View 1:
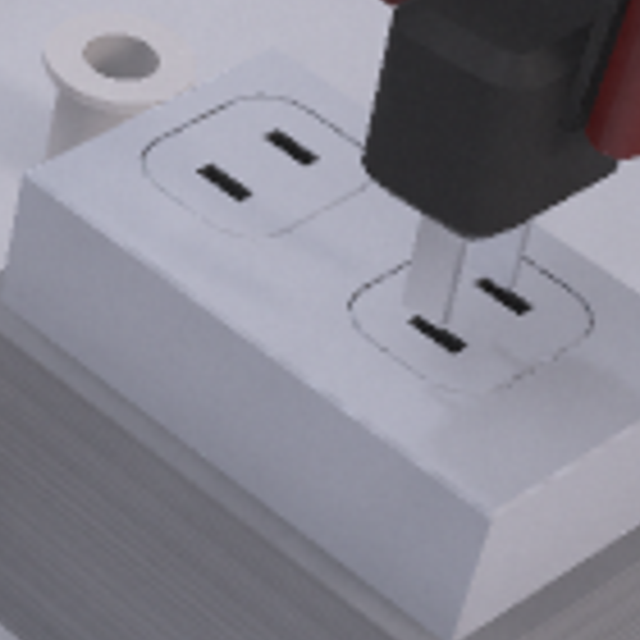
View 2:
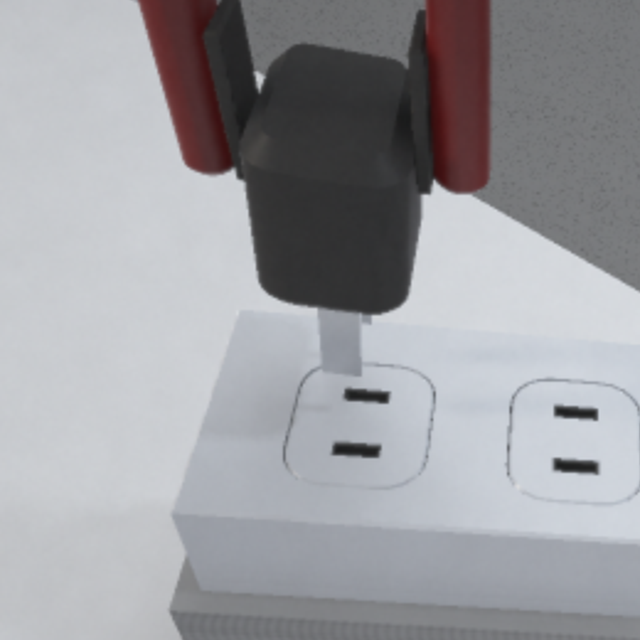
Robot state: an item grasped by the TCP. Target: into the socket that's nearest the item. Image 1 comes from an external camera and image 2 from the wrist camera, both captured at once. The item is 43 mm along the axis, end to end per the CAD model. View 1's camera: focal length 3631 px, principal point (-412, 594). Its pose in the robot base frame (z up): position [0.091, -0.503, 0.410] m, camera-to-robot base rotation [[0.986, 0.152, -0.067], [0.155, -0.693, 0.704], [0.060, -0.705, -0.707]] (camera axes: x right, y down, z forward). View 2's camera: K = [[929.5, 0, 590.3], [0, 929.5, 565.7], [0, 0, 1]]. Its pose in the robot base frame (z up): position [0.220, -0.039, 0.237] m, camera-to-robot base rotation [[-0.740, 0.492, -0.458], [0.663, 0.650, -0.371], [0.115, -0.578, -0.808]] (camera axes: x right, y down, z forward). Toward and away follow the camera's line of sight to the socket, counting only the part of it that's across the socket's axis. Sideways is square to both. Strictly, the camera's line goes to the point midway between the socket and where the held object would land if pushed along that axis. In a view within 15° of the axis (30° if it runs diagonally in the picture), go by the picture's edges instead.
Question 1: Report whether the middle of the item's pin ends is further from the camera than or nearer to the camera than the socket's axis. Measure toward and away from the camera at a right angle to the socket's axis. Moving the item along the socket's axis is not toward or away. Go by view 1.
nearer

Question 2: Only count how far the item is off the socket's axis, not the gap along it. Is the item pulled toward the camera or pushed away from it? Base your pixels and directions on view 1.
pulled

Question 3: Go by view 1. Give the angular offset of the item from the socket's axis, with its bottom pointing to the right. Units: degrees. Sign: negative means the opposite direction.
+2.6

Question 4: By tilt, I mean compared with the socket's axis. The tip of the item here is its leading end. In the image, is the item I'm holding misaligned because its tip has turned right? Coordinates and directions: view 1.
Yes

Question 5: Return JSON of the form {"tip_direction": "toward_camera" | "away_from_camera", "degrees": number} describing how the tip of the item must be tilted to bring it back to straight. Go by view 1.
{"tip_direction": "away_from_camera", "degrees": 2.6}

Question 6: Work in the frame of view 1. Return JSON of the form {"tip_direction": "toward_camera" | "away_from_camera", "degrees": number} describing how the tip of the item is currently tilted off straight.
{"tip_direction": "toward_camera", "degrees": 2.6}

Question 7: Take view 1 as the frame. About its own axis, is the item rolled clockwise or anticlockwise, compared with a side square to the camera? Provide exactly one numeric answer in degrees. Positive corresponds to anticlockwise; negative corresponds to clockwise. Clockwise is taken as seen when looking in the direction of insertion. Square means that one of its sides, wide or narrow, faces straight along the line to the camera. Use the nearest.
-32.5

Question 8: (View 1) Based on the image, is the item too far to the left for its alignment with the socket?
Yes

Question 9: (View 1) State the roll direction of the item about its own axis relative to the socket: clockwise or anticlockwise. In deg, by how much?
0.0°

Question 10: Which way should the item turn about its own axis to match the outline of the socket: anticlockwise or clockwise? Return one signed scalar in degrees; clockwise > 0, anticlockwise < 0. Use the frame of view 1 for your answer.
0.0
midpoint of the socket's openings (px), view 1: (470, 314)
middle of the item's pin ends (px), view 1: (457, 297)
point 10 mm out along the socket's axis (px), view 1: (489, 252)
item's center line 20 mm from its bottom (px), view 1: (490, 163)
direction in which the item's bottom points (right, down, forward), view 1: [-0.03, 0.75, 0.67]
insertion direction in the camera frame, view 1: [-0.06, 0.70, 0.71]
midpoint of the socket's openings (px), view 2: (361, 422)
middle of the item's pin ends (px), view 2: (348, 346)
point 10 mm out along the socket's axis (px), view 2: (356, 378)
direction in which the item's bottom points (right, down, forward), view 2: [-0.18, 0.56, 0.81]
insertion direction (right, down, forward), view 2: [-0.12, 0.58, 0.81]
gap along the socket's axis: 8.9 mm
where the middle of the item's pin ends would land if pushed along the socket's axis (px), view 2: (353, 385)
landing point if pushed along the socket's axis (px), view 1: (441, 352)

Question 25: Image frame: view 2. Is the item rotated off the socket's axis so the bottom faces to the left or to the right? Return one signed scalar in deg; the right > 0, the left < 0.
-3.3

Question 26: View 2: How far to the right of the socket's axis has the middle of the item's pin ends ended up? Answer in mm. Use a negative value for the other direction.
-0.7

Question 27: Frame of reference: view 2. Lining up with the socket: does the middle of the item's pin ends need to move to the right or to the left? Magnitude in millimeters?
0.7 mm right

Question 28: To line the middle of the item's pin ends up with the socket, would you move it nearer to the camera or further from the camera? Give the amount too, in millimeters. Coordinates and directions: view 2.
9.0 mm nearer

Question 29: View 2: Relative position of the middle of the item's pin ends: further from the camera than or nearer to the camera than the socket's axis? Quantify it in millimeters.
9.0 mm further
